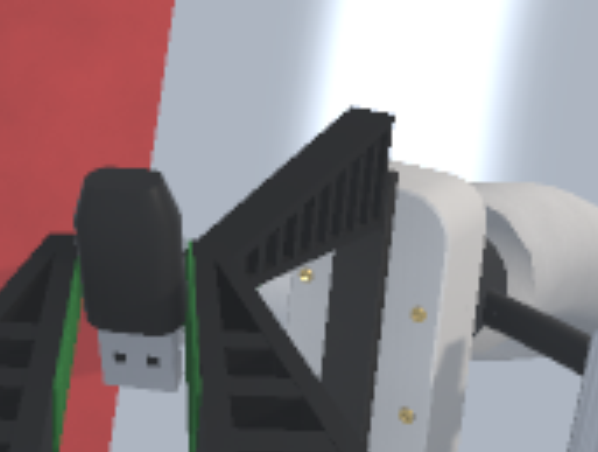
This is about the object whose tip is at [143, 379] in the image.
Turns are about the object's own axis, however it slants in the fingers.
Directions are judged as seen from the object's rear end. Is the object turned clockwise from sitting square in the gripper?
Yes

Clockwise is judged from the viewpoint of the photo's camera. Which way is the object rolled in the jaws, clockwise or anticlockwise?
Clockwise

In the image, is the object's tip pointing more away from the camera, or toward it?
Away

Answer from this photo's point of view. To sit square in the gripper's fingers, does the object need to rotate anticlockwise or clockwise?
Anticlockwise
